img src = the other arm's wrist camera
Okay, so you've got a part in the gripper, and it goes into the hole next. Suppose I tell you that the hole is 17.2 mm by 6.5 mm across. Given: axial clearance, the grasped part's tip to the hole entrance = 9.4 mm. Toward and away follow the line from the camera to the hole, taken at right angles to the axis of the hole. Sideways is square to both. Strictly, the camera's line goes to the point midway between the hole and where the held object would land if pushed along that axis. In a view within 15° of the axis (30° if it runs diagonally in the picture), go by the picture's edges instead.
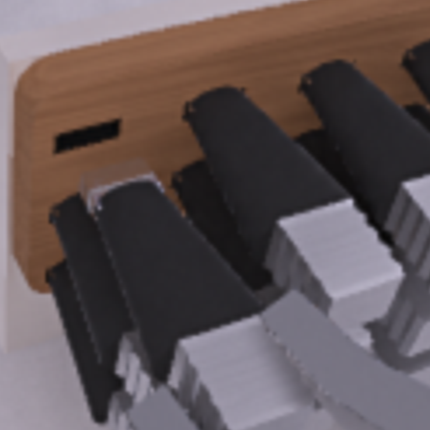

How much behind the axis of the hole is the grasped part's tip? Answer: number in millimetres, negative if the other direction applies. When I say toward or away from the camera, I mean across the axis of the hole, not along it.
4.2

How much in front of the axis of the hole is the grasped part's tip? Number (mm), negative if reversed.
-4.2

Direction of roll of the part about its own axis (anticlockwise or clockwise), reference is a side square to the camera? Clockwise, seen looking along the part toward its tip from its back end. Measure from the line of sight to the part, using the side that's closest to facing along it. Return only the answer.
clockwise

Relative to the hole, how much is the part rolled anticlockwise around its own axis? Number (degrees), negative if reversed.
0

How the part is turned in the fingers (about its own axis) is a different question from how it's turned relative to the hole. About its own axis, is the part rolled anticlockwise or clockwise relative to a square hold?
clockwise

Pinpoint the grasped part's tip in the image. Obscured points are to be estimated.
[109, 172]

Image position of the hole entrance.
[87, 136]

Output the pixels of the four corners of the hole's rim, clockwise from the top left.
[54, 134], [121, 117], [119, 137], [53, 154]

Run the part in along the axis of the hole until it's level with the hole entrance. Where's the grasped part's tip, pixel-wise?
[93, 146]

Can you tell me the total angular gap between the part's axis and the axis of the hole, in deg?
0°
